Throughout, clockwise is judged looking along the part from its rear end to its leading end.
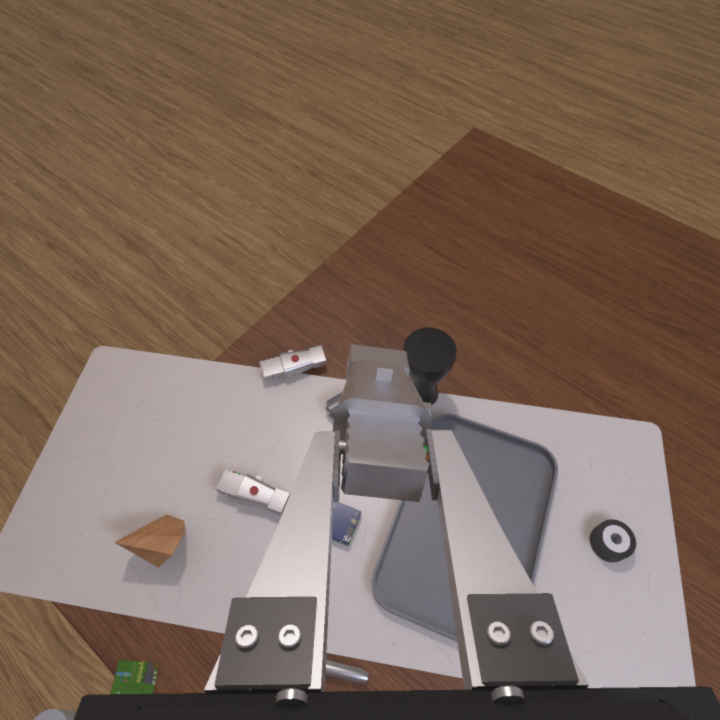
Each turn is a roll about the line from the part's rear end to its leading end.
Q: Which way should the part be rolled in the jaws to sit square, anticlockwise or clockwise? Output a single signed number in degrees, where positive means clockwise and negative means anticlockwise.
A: -9
